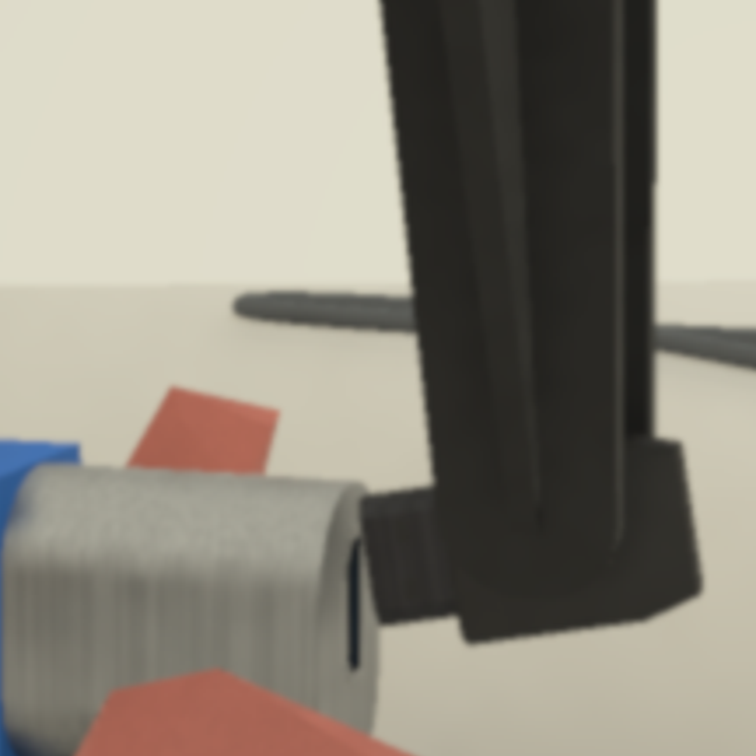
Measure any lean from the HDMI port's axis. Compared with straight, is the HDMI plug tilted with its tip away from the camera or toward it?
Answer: It's tilted with its tip toward the camera.
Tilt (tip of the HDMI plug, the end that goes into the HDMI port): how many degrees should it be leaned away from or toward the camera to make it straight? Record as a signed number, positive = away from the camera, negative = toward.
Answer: 3.9°
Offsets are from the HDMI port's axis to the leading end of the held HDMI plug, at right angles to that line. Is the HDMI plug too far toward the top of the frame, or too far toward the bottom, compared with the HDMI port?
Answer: Too far toward the top
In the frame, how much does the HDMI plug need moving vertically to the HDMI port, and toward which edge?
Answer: 4.7 mm, toward the bottom edge
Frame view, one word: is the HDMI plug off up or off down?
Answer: up
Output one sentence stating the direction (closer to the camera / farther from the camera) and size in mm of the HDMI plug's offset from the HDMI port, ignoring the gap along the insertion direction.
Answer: The HDMI plug is 3.0 mm closer to the camera.
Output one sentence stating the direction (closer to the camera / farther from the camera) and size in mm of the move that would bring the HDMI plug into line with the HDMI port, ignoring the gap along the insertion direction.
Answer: Move it 3.0 mm farther from the camera.
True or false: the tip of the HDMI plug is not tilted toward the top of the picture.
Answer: True
